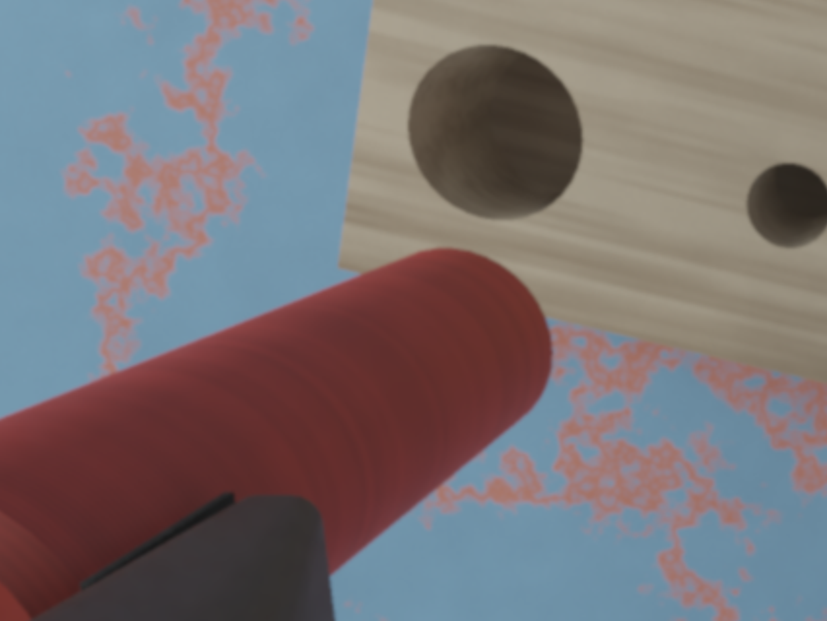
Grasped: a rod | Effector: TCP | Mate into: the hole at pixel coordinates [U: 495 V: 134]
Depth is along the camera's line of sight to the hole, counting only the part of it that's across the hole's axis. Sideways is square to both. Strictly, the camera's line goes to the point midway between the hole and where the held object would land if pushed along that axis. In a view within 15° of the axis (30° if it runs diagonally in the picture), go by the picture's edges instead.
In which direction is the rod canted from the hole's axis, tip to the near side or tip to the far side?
Near side

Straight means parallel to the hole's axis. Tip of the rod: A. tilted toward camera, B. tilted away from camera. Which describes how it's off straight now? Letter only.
A

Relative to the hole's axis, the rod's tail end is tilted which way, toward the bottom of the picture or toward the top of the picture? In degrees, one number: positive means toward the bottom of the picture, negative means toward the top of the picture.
0

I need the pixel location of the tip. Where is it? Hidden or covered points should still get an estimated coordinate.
[464, 339]

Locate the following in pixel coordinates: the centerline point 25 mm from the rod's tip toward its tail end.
[351, 406]

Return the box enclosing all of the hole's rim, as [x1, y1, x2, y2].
[407, 45, 582, 220]

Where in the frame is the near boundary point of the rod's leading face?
[535, 312]

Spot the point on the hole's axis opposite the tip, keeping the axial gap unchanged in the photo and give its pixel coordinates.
[385, 155]

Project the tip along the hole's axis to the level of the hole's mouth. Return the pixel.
[555, 282]

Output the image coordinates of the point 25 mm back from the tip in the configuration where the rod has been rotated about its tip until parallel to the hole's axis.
[367, 400]

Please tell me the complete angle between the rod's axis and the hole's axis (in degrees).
5
